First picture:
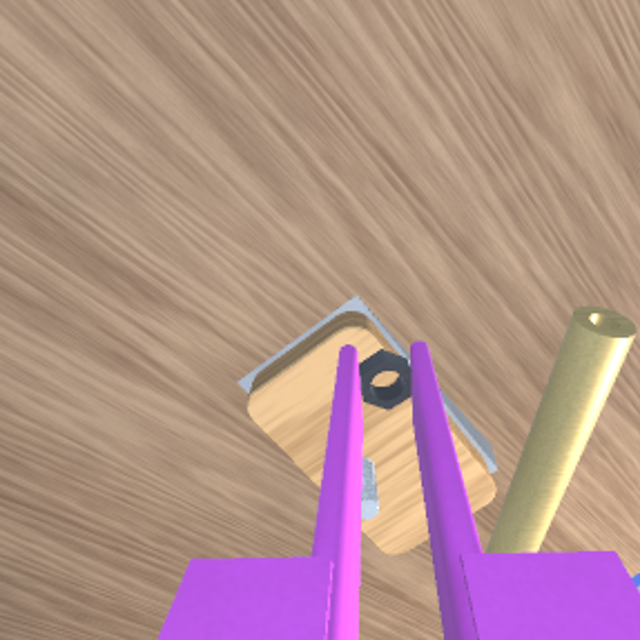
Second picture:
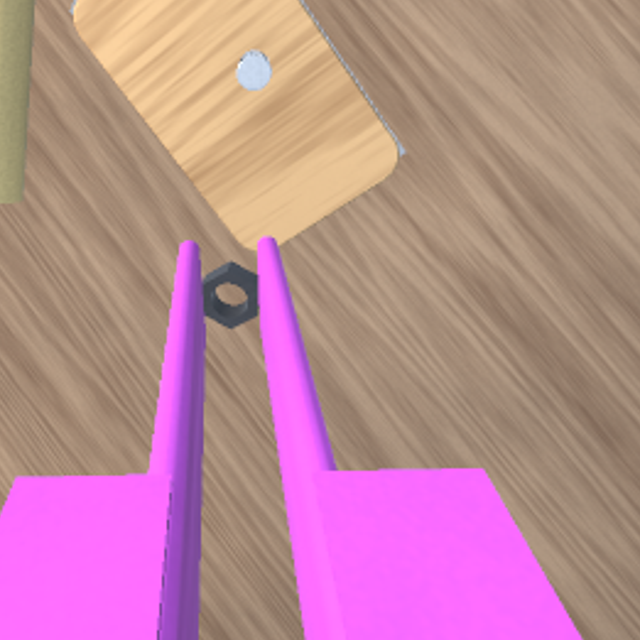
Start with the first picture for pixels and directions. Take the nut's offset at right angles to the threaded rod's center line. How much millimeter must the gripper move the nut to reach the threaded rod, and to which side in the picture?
7.0 mm to the left
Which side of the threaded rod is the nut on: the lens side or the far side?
the lens side
